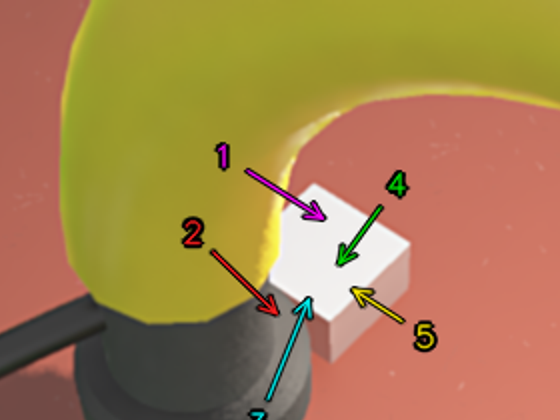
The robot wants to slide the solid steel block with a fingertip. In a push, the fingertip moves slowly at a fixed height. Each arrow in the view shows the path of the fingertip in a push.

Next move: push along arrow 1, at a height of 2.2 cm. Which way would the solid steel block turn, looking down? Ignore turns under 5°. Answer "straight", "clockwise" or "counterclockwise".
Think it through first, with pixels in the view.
The push goes from (247, 171) to (322, 218).
In the view, it goes mostly right.
The center of mass is at (322, 272). Projected to the push's height, it's at (322, 265).
The push's line passes above the center of mass.
Pushing right, above the center of mass, turns it clockwise.
Answer: clockwise
